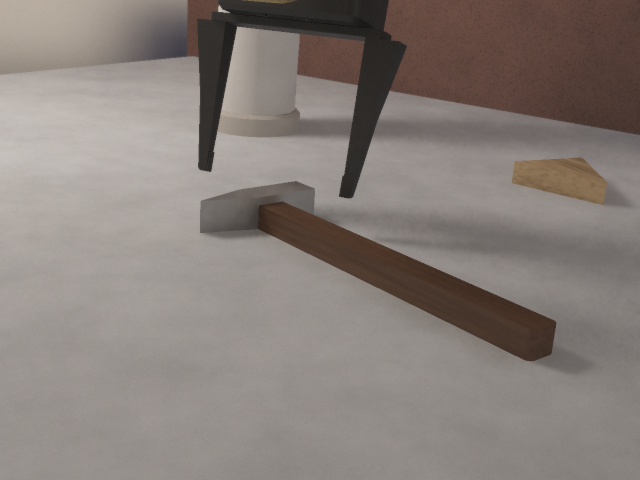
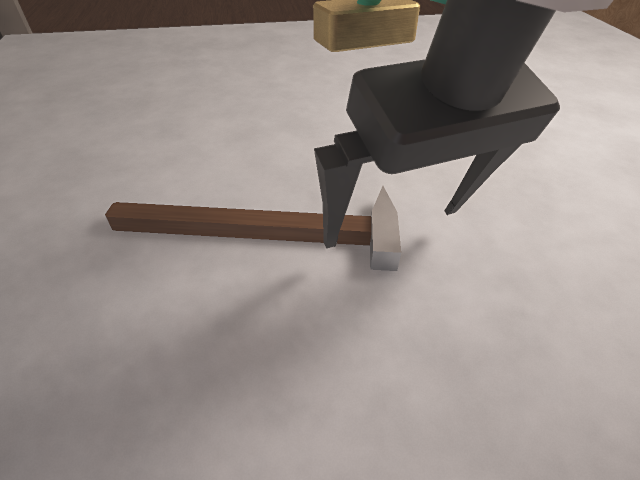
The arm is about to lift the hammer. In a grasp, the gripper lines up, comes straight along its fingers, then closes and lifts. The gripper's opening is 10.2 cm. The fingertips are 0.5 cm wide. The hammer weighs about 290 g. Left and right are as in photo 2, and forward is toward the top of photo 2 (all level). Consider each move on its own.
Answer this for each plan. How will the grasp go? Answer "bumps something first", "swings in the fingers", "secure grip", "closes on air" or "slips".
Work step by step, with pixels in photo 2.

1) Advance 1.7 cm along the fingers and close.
Open fingertips: (331, 254) and (438, 224)
Their height above the table: 0.8 cm
Way in: clear.
The fingers overlap it by 1.5 cm from their tips.
Width at the pads: 2.6 cm
Once gripped, the pads press on it about 15° from head-on.
Weight: about 290 g
Center of mass: (361, 230)
The pads can hold that.
Answer: secure grip

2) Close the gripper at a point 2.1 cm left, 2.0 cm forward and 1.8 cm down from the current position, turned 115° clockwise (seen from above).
Open fingertips: (362, 271) and (361, 191)
Their height above the table: 0.6 cm
Way in: clear.
The fingers overlap it by 1.1 cm from their tips.
Width at the pads: 1.9 cm
Once gripped, the pads press on it head-on.
Weight: about 290 g
Center of mass: (361, 230)
The pads can hold that.
Answer: secure grip

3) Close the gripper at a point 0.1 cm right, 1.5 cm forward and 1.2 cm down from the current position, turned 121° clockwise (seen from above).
Open fingertips: (385, 270) and (391, 190)
Their height above the table: 1.2 cm
Way in: clear.
The fingers overlap it by 1.1 cm from their tips.
They meet a corner or a slope.
That's too steep for friction to hold.
Answer: slips

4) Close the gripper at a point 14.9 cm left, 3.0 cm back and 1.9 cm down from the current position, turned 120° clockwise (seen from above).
Open fingertips: (180, 323) and (225, 225)
Their height above the table: 0.6 cm
Way in: a finger hits the hammer at (218, 216).
Answer: bumps something first

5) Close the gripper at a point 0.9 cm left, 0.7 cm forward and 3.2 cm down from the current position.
Open fingertips: (321, 264) and (425, 234)
Their height above the table: -0.8 cm
Way in: a finger hits the table at (323, 262).
Answer: bumps something first

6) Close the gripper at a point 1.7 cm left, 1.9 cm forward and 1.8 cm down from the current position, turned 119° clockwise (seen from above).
Open fingertips: (363, 271) and (370, 192)
Their height above the table: 0.6 cm
Way in: clear.
The fingers overlap it by 1.1 cm from their tips.
Width at the pads: 1.9 cm
Once gripped, the pads press on it head-on.
Weight: about 290 g
Center of mass: (361, 230)
The pads can hold that.
Answer: secure grip
